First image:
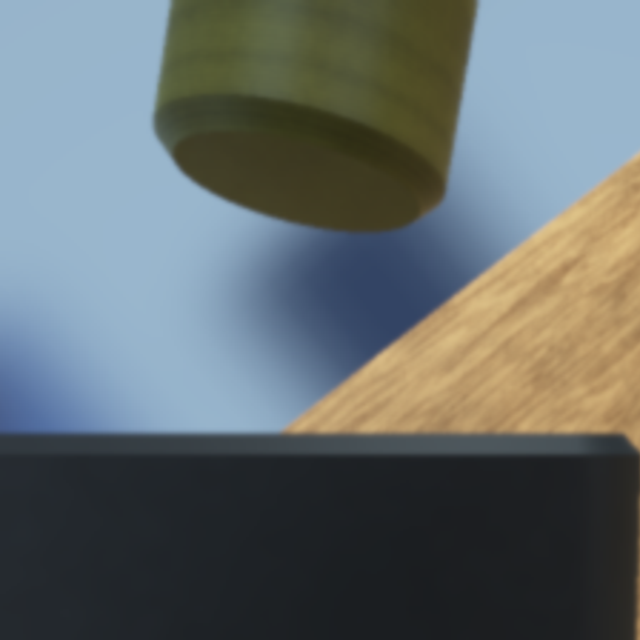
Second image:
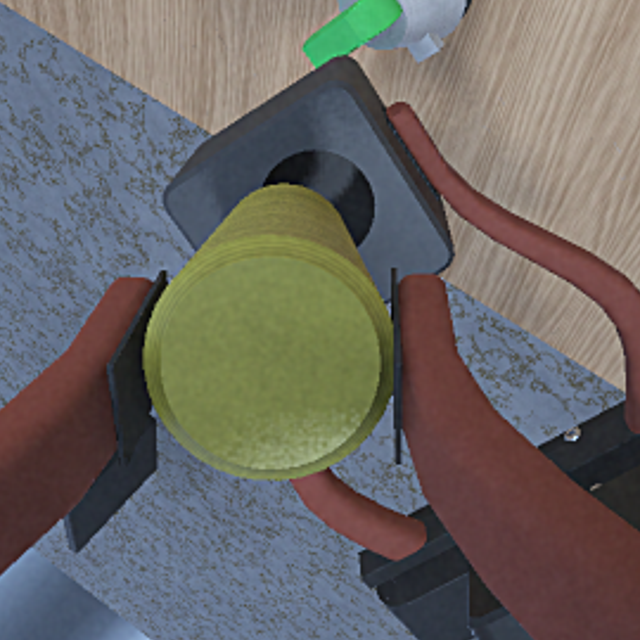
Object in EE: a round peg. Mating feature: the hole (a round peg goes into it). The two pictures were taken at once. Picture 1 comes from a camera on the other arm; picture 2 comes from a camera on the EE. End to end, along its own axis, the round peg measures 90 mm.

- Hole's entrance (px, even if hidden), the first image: (365, 437)
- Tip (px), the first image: (298, 187)
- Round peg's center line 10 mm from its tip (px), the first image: (319, 57)
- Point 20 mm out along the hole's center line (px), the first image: (361, 174)
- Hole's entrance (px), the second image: (317, 207)
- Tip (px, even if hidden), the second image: (285, 246)
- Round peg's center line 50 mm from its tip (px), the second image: (280, 291)
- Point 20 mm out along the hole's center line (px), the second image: (310, 237)
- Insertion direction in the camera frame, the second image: [0.00, -0.38, 0.93]
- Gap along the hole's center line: 19.2 mm
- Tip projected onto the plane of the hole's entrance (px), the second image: (293, 216)
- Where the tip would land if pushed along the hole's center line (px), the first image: (304, 437)
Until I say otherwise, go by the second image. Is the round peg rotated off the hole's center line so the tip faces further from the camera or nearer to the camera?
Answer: Further
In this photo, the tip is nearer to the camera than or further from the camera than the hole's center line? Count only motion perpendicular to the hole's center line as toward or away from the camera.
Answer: Further
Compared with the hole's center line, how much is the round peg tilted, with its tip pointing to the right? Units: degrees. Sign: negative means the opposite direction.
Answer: -1
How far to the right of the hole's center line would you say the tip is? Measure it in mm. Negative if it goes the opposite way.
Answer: -4.1
